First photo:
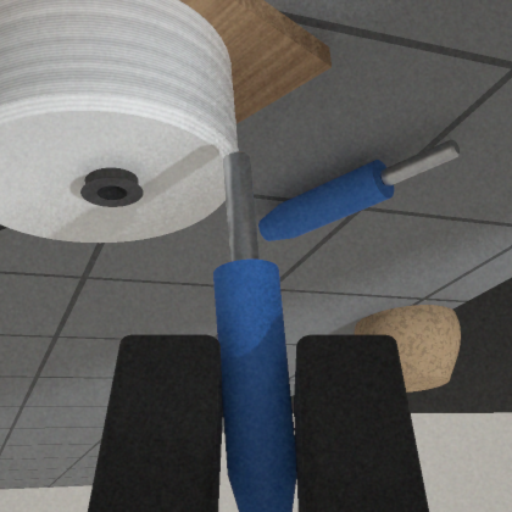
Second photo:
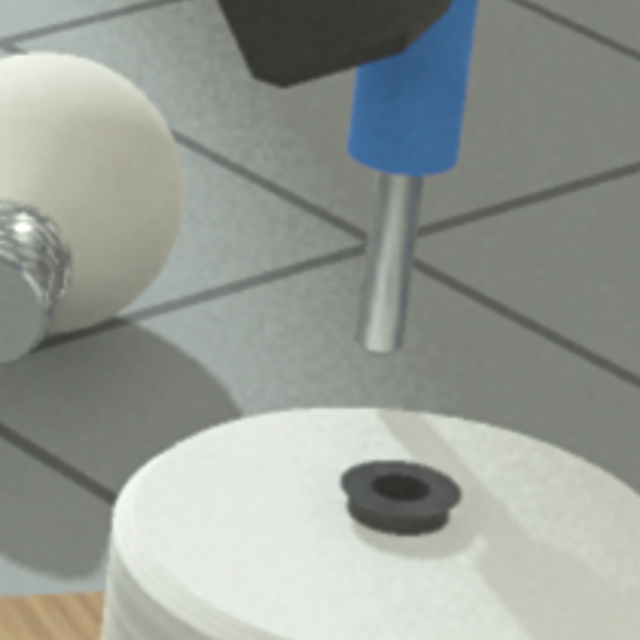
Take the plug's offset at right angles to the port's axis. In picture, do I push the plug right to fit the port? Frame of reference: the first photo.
No
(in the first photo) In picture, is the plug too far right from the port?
Yes
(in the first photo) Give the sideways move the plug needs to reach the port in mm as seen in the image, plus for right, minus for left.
-19.0 mm
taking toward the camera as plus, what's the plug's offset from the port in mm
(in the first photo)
+12.6 mm
